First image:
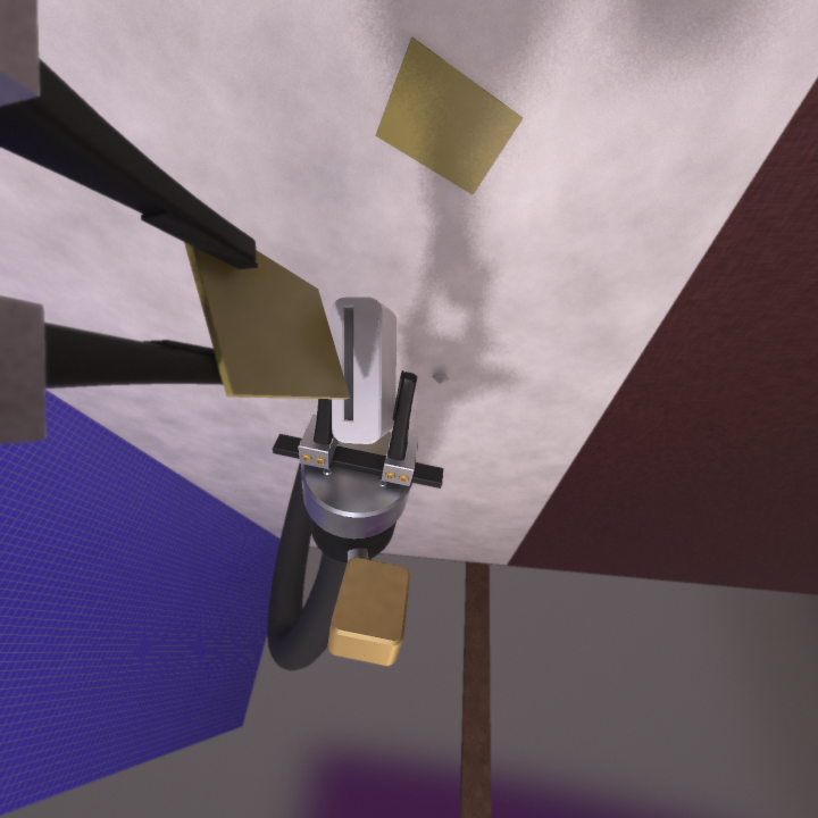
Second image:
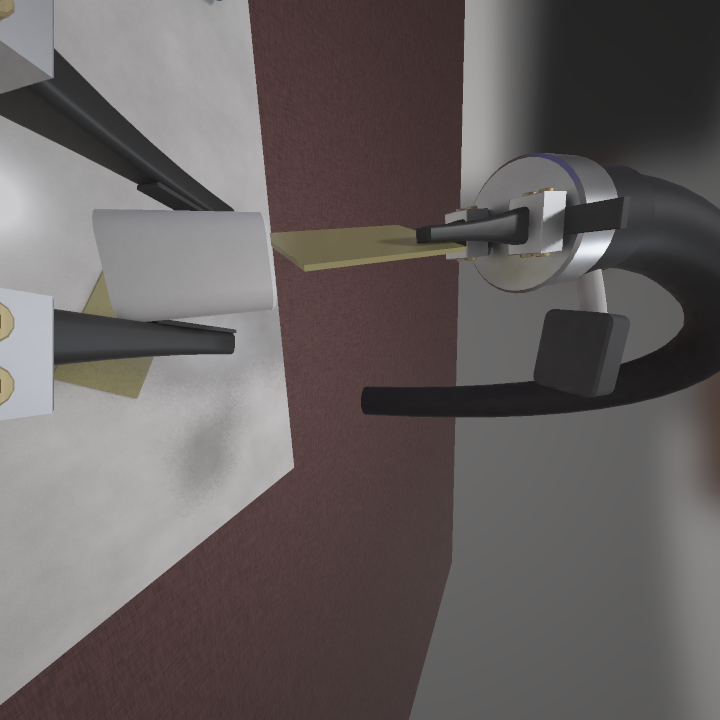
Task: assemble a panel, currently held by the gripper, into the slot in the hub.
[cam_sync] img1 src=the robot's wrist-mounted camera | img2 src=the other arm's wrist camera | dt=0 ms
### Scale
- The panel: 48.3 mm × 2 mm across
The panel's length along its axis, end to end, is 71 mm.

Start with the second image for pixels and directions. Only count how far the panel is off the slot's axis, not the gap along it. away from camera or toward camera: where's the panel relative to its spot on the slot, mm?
away from camera, 9 mm
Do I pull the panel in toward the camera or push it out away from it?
Pull it in toward the camera, 9 mm.
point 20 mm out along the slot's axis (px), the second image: x=312, y=256
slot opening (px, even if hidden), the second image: x=253, y=258
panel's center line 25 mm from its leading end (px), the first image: x=301, y=333
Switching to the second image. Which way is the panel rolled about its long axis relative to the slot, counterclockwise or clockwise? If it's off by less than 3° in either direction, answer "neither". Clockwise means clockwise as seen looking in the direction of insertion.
counterclockwise
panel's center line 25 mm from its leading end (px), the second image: x=340, y=244
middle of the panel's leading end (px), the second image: x=278, y=249
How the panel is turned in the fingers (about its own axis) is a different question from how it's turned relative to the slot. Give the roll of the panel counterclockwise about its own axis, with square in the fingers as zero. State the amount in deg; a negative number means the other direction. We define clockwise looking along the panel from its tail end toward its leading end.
+17.1
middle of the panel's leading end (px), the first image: x=332, y=343
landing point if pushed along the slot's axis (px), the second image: x=249, y=250
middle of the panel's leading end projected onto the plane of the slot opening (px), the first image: x=340, y=345
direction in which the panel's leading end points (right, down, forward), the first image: [0.23, -0.02, 0.97]
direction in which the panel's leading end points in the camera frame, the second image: [-0.86, 0.24, -0.45]
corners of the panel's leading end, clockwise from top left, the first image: x=314, y=291, x=318, y=289, x=350, y=397, x=346, y=399
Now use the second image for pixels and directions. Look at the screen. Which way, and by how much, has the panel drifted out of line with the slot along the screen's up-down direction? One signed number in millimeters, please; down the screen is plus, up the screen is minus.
-3 mm
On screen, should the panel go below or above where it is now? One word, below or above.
below
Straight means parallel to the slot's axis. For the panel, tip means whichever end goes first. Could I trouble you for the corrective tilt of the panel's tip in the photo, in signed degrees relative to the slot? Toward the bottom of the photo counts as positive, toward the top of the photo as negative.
-3.6°
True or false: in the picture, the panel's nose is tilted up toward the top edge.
False
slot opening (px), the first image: x=348, y=364
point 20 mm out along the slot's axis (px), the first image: x=331, y=364
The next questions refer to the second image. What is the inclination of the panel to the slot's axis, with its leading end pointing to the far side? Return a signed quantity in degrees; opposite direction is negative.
-5.5
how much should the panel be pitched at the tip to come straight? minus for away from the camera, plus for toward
-5.5°
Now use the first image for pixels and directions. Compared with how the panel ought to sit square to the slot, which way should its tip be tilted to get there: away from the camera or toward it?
Away from the camera
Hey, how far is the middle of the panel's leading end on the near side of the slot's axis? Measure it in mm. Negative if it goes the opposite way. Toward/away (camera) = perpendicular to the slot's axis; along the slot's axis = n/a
-4
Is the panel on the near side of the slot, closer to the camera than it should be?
No
